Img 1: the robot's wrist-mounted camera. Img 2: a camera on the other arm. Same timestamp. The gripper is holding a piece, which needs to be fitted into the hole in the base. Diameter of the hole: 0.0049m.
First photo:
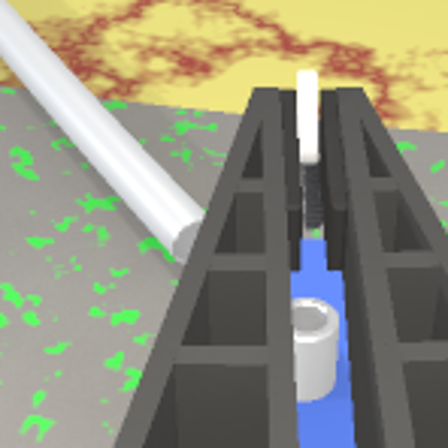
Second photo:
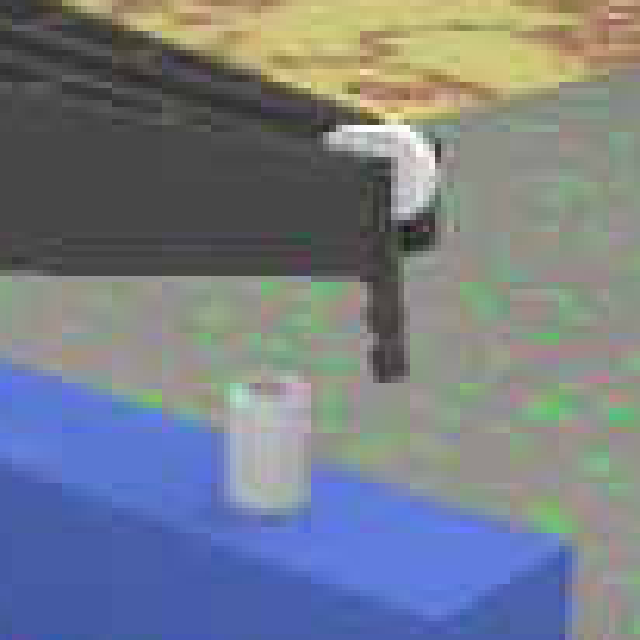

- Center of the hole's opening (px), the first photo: [307, 317]
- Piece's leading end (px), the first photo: [310, 219]
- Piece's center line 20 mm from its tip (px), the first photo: [308, 112]
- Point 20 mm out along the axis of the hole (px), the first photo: [312, 193]
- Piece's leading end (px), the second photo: [390, 377]
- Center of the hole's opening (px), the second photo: [270, 386]
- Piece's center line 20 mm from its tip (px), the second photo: [374, 165]
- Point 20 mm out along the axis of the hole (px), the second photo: [276, 189]
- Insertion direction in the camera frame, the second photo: [-0.01, 0.92, 0.39]
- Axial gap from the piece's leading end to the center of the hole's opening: 4.5 mm
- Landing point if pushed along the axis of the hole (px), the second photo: [387, 421]
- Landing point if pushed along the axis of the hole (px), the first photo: [309, 244]

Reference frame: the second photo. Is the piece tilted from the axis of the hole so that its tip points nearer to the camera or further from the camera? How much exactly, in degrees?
Nearer, 8°

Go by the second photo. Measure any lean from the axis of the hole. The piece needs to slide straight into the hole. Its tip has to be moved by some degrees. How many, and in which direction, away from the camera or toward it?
8 degrees, away from the camera.

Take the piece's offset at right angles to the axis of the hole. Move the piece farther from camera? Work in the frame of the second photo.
Yes

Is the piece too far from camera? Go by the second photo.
No

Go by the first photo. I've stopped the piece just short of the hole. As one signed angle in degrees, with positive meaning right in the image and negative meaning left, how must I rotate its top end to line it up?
2°

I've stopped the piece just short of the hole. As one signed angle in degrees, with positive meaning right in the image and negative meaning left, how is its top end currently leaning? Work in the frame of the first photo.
-2°

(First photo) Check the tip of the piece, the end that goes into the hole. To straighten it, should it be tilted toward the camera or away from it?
Toward the camera

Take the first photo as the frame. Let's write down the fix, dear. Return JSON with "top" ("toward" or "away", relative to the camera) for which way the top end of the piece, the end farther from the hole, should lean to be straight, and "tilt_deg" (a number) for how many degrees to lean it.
{"top": "away", "tilt_deg": 10}
